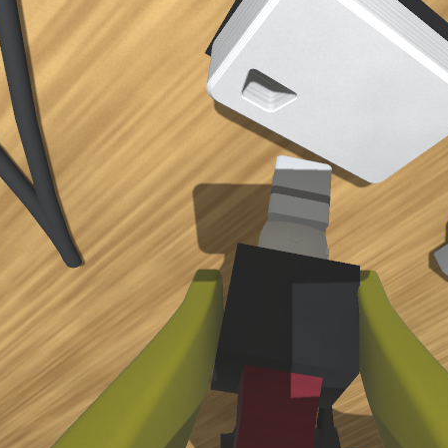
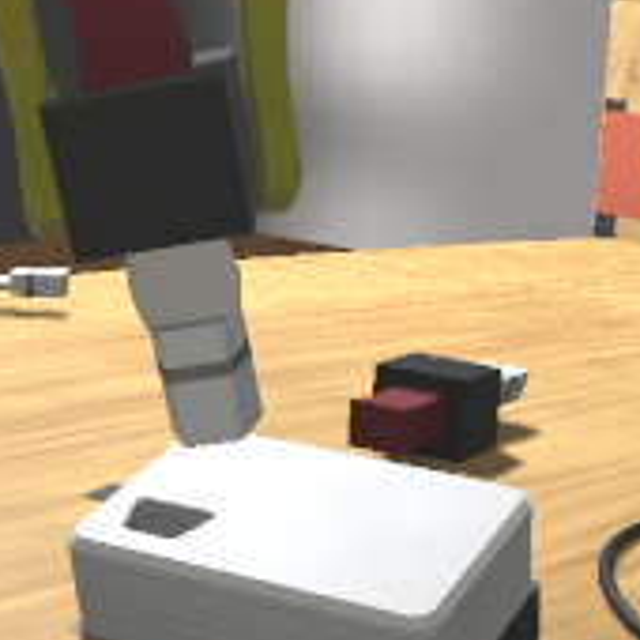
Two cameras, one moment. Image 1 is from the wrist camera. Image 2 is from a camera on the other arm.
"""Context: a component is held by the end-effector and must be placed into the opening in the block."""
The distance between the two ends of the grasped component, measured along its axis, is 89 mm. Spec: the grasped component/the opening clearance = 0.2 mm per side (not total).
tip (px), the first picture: (301, 171)
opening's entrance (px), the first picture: (265, 93)
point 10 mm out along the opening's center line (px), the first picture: (264, 116)
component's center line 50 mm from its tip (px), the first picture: (285, 323)
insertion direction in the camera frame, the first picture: [0.01, -0.83, 0.55]
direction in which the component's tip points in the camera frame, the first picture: [0.11, -0.79, 0.60]
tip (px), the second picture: (216, 432)
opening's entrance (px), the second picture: (163, 518)
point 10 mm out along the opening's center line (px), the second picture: (156, 471)
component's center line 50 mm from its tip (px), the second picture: (157, 157)
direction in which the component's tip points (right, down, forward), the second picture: [0.19, 0.81, 0.55]
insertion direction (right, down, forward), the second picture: [0.09, 0.79, 0.61]
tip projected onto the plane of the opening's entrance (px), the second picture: (227, 539)
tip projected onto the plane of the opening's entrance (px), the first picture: (300, 119)
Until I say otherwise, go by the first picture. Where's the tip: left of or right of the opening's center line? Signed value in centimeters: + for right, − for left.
1.11
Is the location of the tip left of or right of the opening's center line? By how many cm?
right, 1.11 cm
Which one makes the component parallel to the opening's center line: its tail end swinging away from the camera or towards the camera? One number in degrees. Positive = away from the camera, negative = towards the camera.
3.9
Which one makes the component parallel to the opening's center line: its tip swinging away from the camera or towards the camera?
towards
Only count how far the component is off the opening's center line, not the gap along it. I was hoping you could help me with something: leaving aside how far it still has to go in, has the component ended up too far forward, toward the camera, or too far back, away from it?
back
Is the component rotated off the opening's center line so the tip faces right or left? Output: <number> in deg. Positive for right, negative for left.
5.3
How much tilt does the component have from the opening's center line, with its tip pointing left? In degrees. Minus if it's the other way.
-5.3
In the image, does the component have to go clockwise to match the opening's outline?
Yes.
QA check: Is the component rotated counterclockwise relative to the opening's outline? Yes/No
Yes
